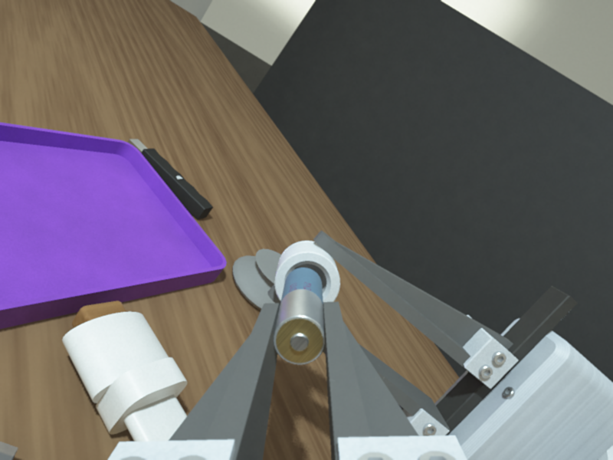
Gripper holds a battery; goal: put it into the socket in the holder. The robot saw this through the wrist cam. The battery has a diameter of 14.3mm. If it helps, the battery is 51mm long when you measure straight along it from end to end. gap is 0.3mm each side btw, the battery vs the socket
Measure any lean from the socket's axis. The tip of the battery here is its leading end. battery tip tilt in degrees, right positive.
2

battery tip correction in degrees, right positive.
-2

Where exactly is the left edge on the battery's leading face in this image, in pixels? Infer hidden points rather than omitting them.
[284, 286]

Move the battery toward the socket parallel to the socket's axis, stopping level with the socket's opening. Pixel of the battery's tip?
[303, 285]

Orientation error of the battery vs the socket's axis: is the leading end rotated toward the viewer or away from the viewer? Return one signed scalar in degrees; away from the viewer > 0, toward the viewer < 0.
-1

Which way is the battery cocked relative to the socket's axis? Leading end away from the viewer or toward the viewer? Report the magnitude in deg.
1° toward

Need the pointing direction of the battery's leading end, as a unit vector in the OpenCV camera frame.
[0.01, -0.18, 0.98]

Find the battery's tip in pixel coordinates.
[303, 285]

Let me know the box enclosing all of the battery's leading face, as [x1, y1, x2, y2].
[284, 267, 322, 303]

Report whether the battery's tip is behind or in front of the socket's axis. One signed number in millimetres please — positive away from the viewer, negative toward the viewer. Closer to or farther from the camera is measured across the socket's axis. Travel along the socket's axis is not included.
0.5

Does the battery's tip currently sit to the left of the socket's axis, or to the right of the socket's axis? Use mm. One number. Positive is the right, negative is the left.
-1.6

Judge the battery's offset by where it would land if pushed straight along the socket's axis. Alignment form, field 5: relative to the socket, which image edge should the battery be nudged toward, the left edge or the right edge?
Right edge

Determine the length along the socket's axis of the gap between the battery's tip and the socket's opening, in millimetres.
0.4
